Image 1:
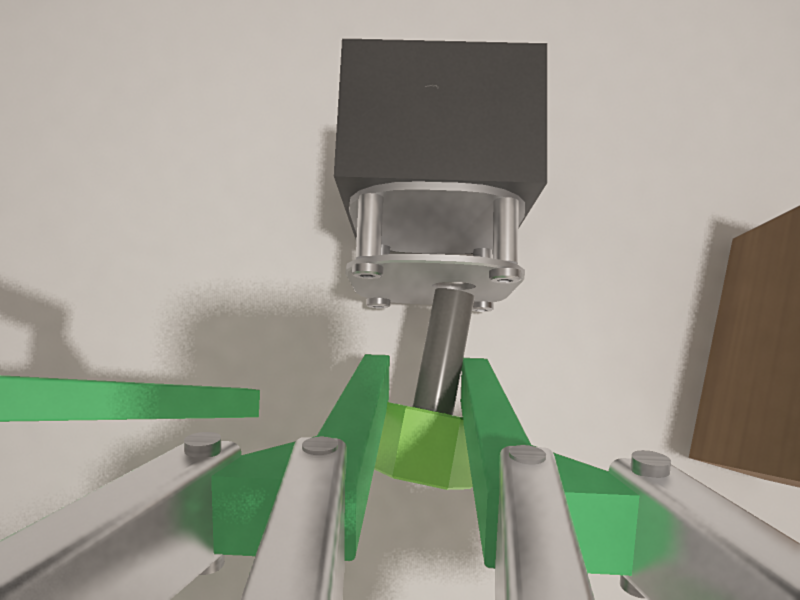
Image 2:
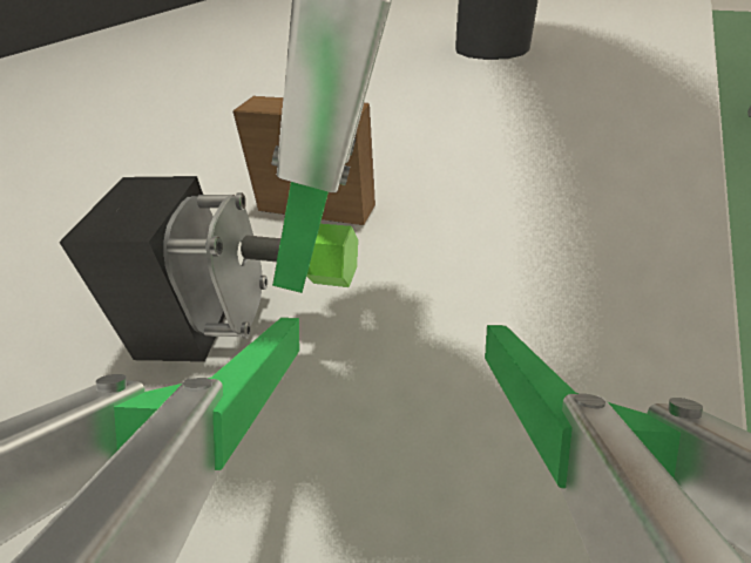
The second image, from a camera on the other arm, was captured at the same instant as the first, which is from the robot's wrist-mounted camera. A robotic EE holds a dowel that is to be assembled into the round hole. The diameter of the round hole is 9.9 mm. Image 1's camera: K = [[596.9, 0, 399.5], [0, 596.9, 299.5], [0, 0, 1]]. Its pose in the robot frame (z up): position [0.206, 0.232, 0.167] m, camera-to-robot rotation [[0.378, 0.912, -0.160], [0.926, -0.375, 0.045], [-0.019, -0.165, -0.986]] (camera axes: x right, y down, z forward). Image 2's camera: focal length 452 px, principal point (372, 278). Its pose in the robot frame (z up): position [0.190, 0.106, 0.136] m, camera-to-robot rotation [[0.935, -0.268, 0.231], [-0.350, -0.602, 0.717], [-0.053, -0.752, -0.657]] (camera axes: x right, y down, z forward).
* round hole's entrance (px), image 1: (453, 286)
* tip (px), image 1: (454, 293)
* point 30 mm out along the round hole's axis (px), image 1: (450, 420)
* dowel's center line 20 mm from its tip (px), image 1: (438, 382)
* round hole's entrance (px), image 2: (242, 253)
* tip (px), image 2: (246, 247)
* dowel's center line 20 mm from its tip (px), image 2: (297, 252)
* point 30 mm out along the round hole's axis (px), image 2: (321, 253)
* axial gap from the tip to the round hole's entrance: 2.2 mm
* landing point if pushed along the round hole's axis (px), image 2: (240, 247)
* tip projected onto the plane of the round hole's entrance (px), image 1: (455, 283)

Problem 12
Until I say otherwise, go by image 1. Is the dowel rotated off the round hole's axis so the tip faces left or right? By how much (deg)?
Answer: right, 9°

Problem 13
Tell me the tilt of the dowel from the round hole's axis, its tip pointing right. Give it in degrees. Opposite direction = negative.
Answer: +9

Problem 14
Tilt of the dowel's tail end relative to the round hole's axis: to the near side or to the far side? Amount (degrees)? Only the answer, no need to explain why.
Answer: near side, 1°

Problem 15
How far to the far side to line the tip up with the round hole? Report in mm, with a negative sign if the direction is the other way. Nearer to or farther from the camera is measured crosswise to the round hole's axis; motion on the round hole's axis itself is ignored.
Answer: +2.9

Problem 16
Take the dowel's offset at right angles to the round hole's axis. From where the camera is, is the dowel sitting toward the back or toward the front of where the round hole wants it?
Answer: front

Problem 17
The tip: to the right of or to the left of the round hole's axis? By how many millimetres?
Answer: right, 0.2 mm
